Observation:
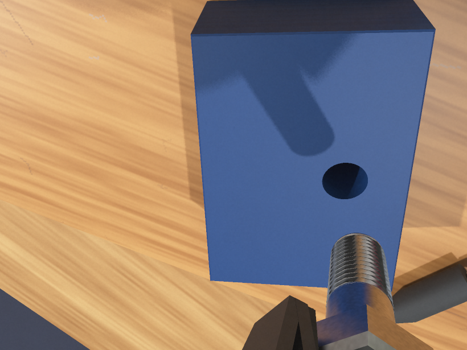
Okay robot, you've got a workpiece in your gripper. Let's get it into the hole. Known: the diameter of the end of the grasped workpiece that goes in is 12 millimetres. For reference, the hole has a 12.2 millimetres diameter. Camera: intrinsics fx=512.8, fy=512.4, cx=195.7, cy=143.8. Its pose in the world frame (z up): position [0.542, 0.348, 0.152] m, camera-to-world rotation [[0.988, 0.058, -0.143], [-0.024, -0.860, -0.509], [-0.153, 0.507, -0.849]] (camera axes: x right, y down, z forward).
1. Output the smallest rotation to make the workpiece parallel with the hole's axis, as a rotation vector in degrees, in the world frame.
[18, 8, 0]
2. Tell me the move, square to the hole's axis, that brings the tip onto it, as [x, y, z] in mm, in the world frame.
[-0.1, 0.0, 0.0]
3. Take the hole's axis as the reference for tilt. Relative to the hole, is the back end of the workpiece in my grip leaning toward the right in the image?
No
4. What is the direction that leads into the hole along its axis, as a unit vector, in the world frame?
[0.00, 0.00, -1.00]
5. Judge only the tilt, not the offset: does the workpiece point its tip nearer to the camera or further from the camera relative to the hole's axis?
further
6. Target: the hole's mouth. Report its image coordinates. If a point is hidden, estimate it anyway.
(344, 181)
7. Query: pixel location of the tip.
(357, 256)
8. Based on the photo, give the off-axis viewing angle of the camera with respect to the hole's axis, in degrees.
35
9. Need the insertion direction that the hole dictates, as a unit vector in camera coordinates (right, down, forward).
[0.15, -0.51, 0.85]
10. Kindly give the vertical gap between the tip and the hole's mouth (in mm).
29.8
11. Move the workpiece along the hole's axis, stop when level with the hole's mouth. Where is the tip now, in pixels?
(345, 181)
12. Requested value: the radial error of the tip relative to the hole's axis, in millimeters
0.1
